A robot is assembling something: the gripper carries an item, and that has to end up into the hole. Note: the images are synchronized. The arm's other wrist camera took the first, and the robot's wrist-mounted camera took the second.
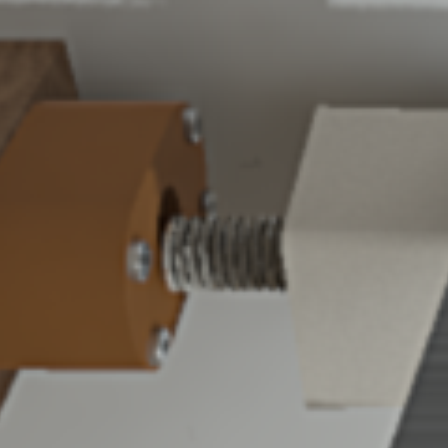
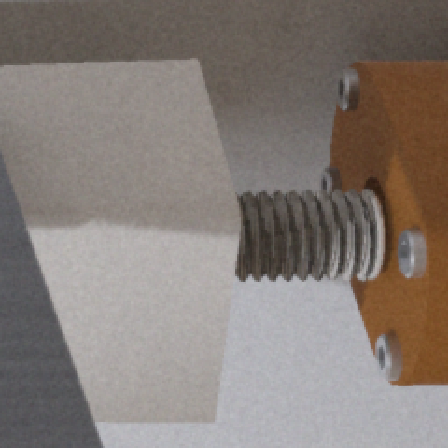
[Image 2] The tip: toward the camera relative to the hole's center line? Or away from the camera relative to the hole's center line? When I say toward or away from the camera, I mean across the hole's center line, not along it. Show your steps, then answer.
Image 2: tip at (372, 234), hole at (373, 226)
Image 1: tip at (173, 253), hole at (169, 226)
Let g be the gap along the axis, d the offset away from image 2's camera, and s the offset downward in image 2
s ≈ 0.9 mm
In image 2 it looks 0.0 mm out along the axis: 0.96 g + 0.27 d = 0.0
In image 1 it looks 3.5 mm across the axis (down is positive): -0.98 d - 0.2 s = 3.5
Solving: g = 1.1 mm, d = -3.8 mm
Answer: Toward
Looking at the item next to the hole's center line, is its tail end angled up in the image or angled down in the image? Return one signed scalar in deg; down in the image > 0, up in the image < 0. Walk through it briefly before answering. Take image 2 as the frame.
Tip at (372, 234)
30 mm back along its center line: (94, 239)
If it were straight, that would be at (93, 236)
The difference has a component of 2.8 px down in the image
At about 9.36 px/mm, that's 2.8 / 9.36 = 0.3 mm
Its tail end leans asin(0.3 / 30) = 1° that way, so its tip points up in the image
Answer: 1
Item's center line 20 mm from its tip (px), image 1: (327, 254)
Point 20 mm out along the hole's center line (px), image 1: (321, 227)
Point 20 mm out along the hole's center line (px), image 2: (191, 227)
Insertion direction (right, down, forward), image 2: [1.00, -0.01, 0.01]
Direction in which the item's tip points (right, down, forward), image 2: [1.00, -0.02, 0.01]
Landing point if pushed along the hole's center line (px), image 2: (383, 234)
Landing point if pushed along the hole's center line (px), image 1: (165, 253)
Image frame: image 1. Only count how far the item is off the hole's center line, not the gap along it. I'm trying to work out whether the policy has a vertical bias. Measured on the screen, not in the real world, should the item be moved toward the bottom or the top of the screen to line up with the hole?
Top
